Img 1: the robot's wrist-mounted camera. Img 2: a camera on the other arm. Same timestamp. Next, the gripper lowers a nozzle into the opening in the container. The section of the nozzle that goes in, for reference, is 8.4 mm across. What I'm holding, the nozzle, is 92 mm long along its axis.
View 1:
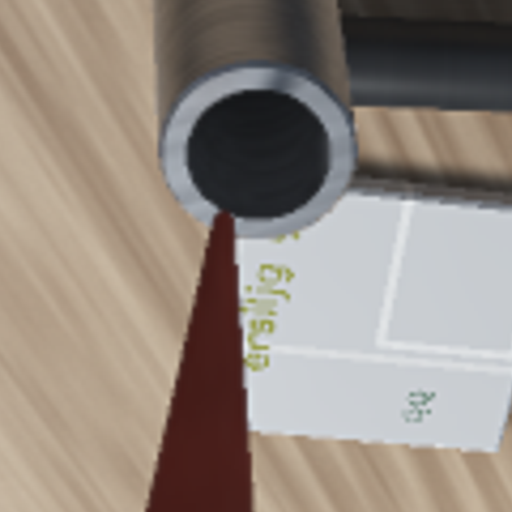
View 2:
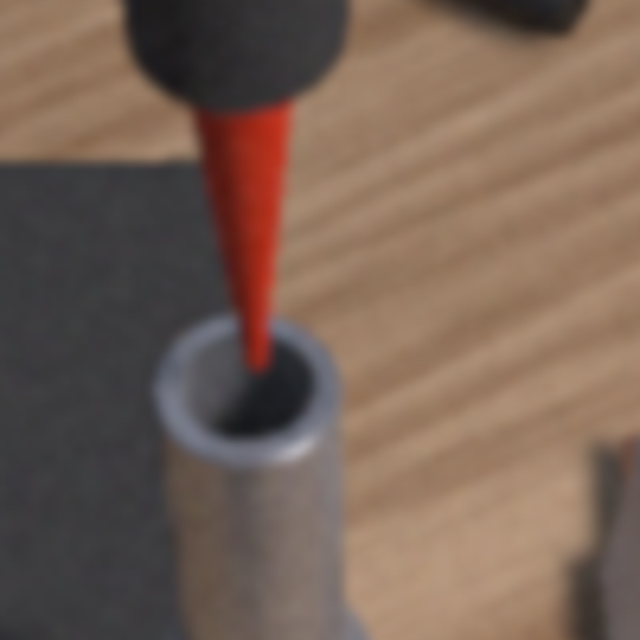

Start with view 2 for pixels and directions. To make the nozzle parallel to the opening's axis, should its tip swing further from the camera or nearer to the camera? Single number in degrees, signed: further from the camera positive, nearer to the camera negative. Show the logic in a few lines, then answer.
If it were straight, the nozzle would be seen about 37° from end-on
It's seen about 32° from end-on
Its rear end leans 37 - 32 = 5° nearer to the camera, so its tip points further from the camera
Final answer: -5

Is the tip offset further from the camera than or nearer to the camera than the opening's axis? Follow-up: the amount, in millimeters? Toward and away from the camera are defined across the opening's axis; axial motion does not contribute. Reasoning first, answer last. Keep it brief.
View 2: tip at [254, 360], opening at [247, 385]
View 1: tip at [223, 221], opening at [258, 156]
Let g be the gap along the axis, d the offset away from view 2's camera, and s the offset to the right in view 2
s ≈ 0.7 mm
In view 2 it looks 2.0 mm out along the axis: 0.59 g + 0.81 d = 2.0
In view 1 it looks -3.1 mm across the axis (right is positive): 1.0 d - 0.07 s = -3.1
Solving: g = 7.6 mm, d = -3.1 mm
Final answer: Nearer, 3.1 mm

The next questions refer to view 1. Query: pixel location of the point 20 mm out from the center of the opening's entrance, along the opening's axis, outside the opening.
[273, 312]

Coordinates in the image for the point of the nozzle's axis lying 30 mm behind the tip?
[203, 482]

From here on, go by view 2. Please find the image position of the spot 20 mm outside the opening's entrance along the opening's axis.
[236, 229]

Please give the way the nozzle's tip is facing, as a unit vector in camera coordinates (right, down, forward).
[0.06, 0.51, 0.86]

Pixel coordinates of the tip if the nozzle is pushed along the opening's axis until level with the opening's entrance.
[258, 415]

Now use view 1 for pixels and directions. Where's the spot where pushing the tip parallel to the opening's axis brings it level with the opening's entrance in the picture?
[219, 165]

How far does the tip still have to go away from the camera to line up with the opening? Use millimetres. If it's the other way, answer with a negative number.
-0.6

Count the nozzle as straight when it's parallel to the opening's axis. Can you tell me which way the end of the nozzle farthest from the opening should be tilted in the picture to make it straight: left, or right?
Right
